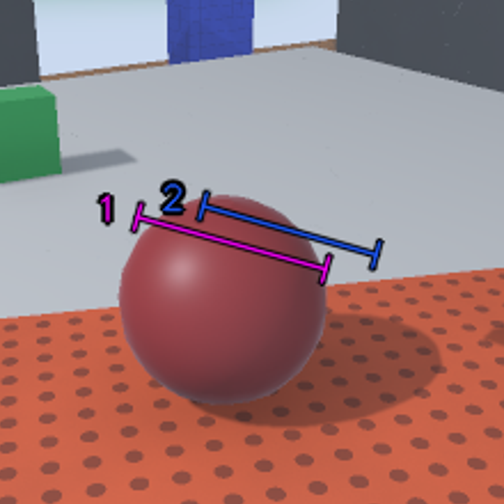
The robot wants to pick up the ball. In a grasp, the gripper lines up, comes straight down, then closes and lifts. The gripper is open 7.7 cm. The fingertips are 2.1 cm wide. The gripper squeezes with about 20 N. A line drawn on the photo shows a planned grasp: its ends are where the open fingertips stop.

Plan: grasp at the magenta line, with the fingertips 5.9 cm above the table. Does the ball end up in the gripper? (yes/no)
no
